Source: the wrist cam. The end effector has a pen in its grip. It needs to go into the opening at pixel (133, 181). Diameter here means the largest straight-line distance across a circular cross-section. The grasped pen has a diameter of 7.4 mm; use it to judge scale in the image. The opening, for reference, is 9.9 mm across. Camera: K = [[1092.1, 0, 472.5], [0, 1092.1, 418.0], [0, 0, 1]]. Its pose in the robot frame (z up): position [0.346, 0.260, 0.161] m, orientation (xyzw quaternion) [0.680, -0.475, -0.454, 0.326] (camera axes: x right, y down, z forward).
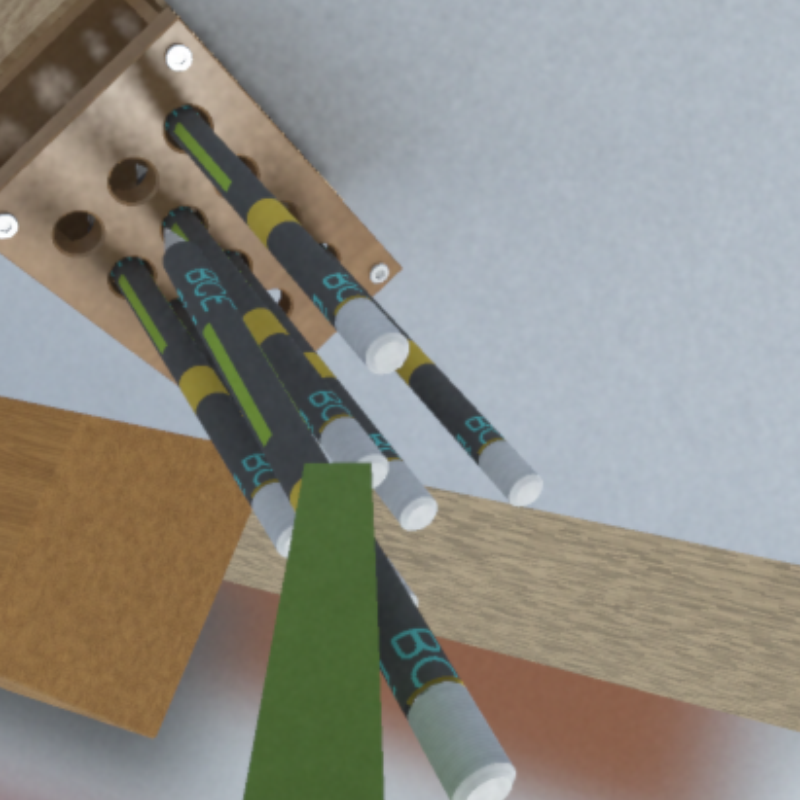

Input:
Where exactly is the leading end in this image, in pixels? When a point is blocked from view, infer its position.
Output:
[166, 230]

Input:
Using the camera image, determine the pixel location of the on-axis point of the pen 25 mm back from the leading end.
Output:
[202, 294]

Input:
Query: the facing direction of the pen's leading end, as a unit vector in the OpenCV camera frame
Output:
[-0.45, -0.56, 0.70]

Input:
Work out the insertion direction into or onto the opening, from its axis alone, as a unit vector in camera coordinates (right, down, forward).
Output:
[-0.50, -0.54, 0.68]

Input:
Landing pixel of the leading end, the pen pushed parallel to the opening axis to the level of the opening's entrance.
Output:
[115, 160]

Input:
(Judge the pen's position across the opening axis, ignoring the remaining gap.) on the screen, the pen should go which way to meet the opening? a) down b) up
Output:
a

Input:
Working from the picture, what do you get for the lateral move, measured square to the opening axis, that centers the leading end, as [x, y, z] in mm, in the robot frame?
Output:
[-5.0, -3.4, 0.6]

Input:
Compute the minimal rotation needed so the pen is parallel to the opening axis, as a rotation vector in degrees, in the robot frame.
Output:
[3, 1, -1]

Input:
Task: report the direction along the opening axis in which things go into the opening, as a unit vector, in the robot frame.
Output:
[-0.51, 0.64, -0.58]

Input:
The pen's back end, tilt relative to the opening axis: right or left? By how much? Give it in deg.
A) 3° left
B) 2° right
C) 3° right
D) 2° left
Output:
A

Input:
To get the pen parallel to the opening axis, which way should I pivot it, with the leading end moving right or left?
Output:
left

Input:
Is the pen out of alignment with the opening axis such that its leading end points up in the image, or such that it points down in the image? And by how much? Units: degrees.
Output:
0°

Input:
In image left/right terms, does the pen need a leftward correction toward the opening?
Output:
No

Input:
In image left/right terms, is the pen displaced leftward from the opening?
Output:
Yes
